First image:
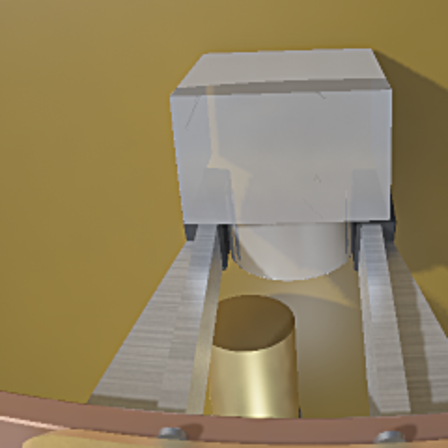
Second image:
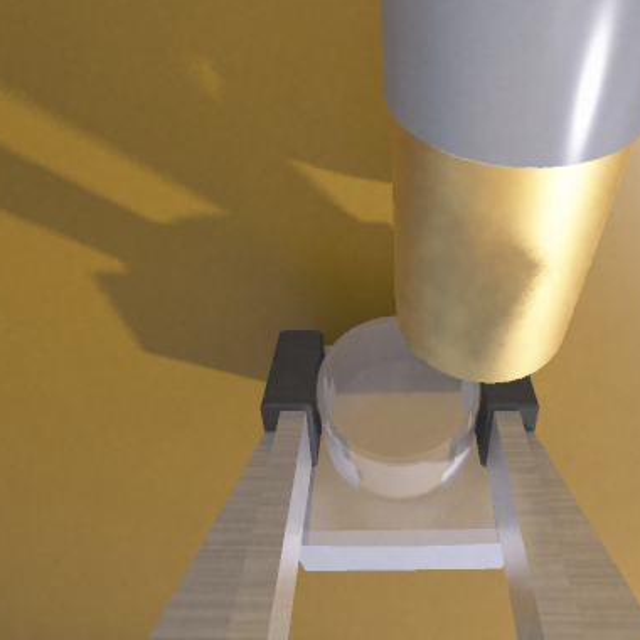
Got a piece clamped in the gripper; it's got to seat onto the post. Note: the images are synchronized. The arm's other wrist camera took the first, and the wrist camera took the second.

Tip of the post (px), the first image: (246, 321)
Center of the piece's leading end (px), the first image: (291, 247)
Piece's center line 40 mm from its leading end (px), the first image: (284, 93)
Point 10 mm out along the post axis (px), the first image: (244, 291)
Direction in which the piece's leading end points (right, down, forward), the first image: [0.04, 0.96, 0.26]
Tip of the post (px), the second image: (479, 307)
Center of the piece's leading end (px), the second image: (397, 382)
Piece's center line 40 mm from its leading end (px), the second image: (400, 467)
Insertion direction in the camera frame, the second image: [-0.03, -0.71, -0.71]
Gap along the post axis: 23.1 mm
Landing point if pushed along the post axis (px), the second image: (395, 306)
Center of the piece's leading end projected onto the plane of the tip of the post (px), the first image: (295, 320)

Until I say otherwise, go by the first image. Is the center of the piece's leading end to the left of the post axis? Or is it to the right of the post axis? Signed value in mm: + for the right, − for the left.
12.8

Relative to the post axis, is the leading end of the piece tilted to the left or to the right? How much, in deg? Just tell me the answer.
0°

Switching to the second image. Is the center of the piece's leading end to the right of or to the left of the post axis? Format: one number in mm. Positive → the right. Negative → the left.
-12.8
